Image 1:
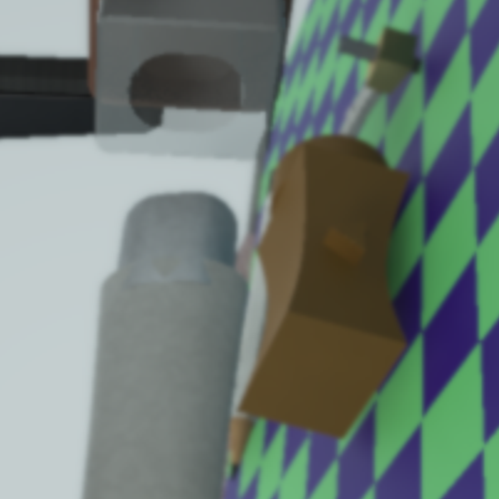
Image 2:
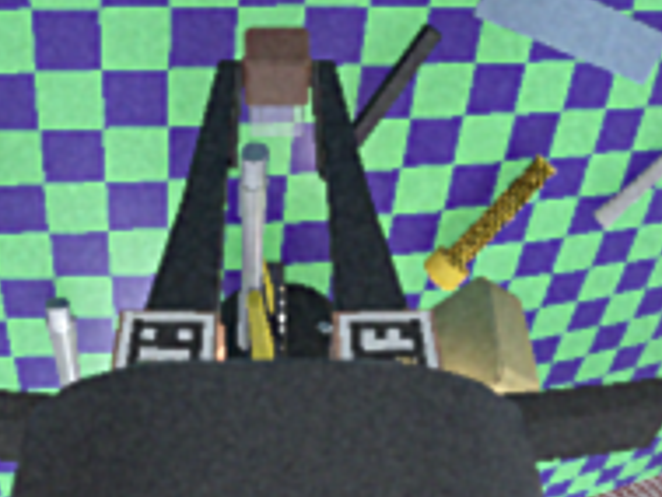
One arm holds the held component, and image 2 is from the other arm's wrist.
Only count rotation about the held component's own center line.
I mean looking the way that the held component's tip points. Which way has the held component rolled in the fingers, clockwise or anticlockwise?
Anticlockwise
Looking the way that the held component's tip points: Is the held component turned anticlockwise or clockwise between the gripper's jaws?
Anticlockwise
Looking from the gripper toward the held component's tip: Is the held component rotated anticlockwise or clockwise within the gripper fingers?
Anticlockwise
